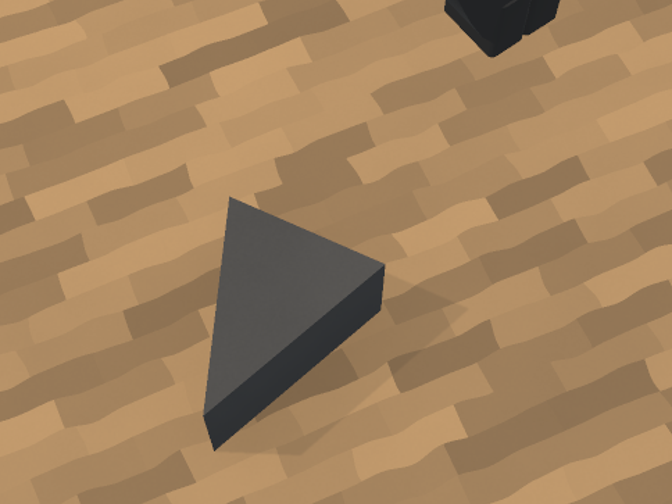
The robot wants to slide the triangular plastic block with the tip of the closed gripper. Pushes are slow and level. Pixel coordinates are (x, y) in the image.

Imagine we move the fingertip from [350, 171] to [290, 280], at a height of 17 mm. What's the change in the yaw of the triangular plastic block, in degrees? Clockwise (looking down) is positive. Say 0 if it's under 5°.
0
